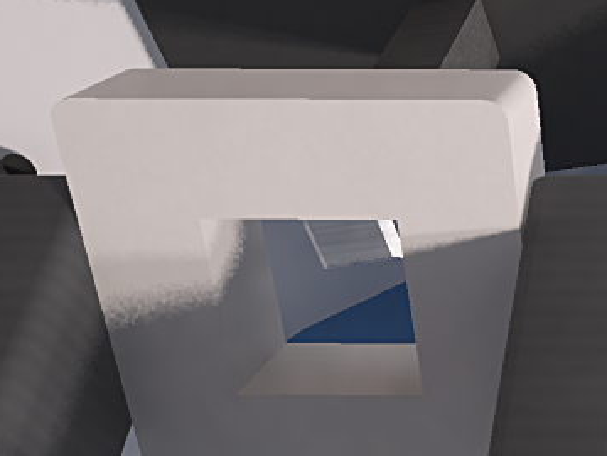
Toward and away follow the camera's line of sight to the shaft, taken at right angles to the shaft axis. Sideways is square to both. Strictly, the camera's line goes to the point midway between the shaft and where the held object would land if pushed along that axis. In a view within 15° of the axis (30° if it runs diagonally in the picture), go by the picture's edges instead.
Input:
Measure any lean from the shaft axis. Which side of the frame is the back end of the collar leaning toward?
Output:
Left

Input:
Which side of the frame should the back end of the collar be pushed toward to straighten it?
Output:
Right

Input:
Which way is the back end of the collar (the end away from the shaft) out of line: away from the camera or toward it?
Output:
Toward it

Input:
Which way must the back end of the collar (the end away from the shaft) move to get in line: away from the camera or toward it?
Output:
Away from the camera

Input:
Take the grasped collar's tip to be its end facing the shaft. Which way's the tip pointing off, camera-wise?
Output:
Away from the camera.

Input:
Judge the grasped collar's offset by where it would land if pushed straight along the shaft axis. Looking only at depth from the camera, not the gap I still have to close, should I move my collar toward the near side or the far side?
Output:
Toward the far side.

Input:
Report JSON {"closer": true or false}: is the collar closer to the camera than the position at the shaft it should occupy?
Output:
{"closer": true}

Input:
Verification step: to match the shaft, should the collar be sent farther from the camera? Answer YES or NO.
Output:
YES

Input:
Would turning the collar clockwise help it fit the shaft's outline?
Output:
No.

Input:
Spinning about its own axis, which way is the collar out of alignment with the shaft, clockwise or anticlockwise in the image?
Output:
It's out clockwise.

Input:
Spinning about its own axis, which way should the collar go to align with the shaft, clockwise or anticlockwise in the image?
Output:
It should go anticlockwise.

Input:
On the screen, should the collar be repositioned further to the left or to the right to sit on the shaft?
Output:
It should be repositioned further to the left.
